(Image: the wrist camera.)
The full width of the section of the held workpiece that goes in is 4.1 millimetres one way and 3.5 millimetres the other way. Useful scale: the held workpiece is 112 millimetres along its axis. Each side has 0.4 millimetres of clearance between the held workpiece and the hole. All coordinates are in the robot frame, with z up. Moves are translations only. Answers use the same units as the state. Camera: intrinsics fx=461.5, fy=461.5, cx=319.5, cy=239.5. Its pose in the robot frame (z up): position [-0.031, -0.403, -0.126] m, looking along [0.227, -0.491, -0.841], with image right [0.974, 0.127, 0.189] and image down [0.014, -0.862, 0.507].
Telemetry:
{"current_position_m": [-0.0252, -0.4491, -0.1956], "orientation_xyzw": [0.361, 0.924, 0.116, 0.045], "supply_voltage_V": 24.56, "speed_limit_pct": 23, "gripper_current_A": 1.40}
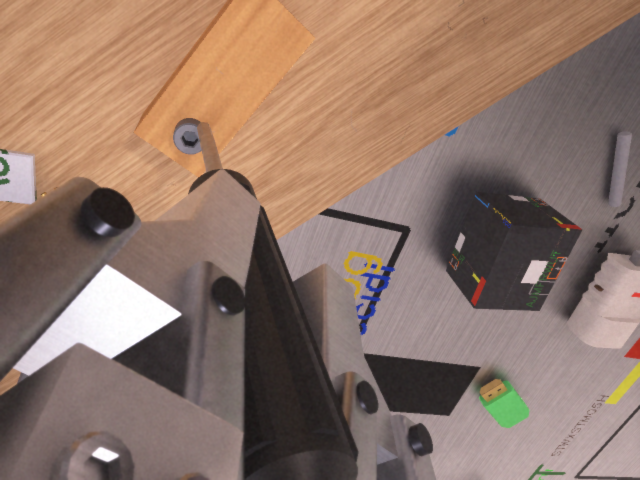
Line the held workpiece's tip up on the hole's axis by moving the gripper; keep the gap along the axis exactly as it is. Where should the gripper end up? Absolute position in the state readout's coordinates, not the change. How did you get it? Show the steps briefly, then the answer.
Now at [-0.0252, -0.4491, -0.1956]
Move by [-0.0042, -0.0052, 0.0000]
x: -0.0252 - 0.0042 = -0.0294
y: -0.4491 - 0.0052 = -0.4543
z: -0.1956 + 0.0000 = -0.1956
Answer: [-0.0294, -0.4543, -0.1956]
